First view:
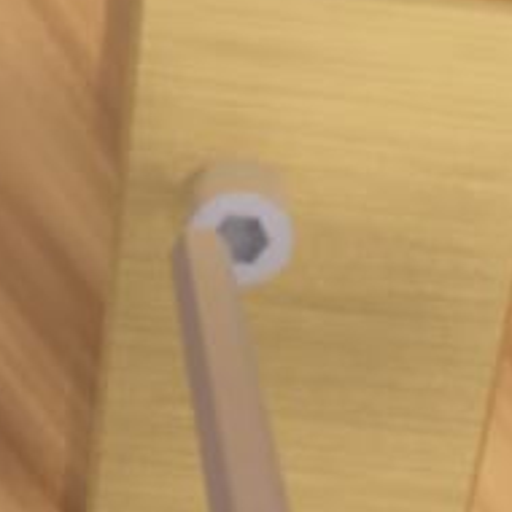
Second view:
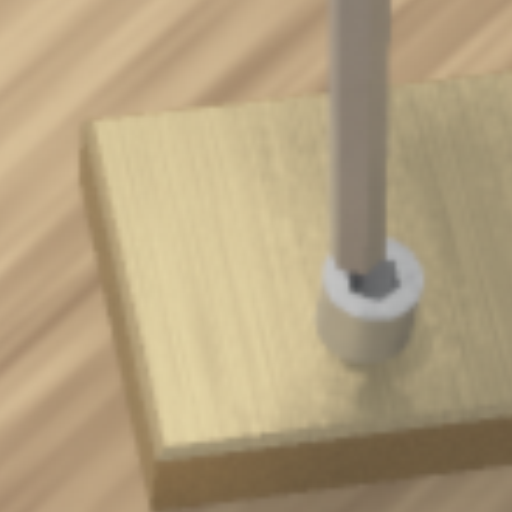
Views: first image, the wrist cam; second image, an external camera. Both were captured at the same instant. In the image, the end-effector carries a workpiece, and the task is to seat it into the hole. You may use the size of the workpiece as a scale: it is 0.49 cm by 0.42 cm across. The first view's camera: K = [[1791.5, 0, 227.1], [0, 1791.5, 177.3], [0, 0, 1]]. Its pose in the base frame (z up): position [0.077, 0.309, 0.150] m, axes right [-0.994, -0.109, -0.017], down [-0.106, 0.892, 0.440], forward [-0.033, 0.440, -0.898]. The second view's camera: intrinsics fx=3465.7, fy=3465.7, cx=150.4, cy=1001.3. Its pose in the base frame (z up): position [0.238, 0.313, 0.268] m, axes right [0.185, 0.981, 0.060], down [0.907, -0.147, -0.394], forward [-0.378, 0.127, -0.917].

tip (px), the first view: [199, 251]
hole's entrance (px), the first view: [240, 239]
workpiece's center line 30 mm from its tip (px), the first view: [236, 444]
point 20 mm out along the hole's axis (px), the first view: [237, 366]
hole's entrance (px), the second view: [373, 277]
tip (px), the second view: [356, 255]
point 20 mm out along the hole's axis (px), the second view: [402, 134]
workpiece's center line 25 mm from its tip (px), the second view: [359, 44]
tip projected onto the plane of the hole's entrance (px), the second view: [345, 314]
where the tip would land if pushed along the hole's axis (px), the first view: [202, 201]
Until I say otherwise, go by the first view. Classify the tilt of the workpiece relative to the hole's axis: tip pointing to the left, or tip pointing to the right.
left
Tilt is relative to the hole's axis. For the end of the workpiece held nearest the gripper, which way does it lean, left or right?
right
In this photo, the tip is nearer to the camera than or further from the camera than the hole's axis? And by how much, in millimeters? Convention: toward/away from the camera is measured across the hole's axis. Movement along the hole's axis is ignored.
nearer, 3 mm
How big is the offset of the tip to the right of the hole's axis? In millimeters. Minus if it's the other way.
-3
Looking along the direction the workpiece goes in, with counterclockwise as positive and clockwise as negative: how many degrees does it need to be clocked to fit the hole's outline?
-6°
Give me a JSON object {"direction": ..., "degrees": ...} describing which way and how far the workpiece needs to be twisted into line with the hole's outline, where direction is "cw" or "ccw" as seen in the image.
{"direction": "cw", "degrees": 6}
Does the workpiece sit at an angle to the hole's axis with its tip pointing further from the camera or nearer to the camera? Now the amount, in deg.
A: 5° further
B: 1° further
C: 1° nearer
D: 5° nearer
A
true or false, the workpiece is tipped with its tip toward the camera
false
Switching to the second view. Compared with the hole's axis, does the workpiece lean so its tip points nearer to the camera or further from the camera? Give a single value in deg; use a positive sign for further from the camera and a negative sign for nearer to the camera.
-4
